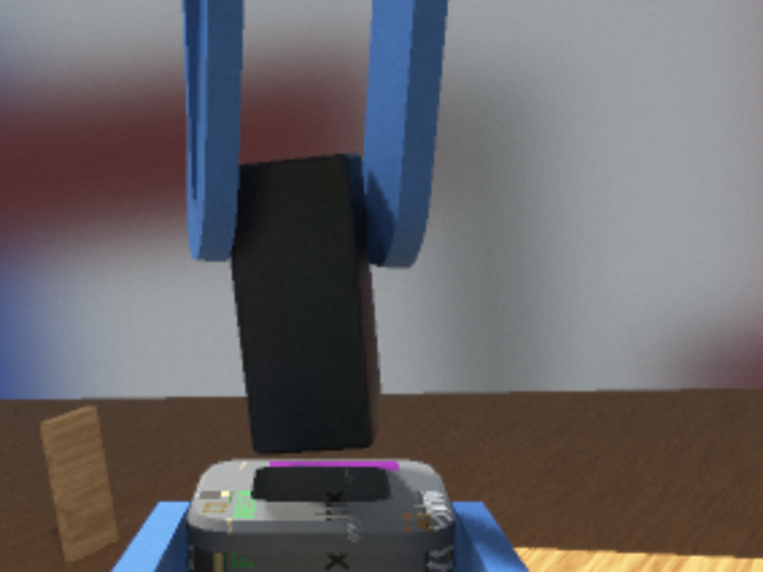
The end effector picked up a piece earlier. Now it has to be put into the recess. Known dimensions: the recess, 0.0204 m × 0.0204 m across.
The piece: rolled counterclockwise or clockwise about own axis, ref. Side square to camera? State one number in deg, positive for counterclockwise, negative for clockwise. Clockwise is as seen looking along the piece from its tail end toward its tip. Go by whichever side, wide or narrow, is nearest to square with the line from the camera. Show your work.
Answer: Across its tip, its midline runs from (266, 442) to (375, 435)
Square to the camera, that would run from (265, 444) to (375, 433)
So it's rolled about 9° clockwise
Final answer: -9

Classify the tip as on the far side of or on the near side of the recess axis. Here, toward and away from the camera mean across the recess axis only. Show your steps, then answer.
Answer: Tip at (320, 438), recess at (320, 483)
Gap along the axis ≈ 5.5 mm
Pushed straight in, it lands at (320, 473)
Its miss has a component of 9.3 px to the far side
Scale that way ≈ 1.64 px/mm
Offset = 9.3 / 1.64 = 5.7 mm
Final answer: Far side

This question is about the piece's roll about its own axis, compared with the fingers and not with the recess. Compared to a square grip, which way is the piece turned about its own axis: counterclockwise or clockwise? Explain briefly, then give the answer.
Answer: Across its tip, its midline runs from (266, 442) to (375, 435)
Square in the fingers, that would run from (266, 446) to (374, 431)
So it's rolled about 20° clockwise
Final answer: Clockwise

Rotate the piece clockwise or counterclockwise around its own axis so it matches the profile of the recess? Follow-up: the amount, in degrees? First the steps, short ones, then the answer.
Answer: Across its tip, its midline runs from (266, 442) to (375, 435)
Matched to the recess, that would run from (265, 444) to (375, 433)
So it's rolled about 8° clockwise
Final answer: Counterclockwise, 8°
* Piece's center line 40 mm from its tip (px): (293, 165)
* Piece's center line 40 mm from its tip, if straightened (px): (320, 164)
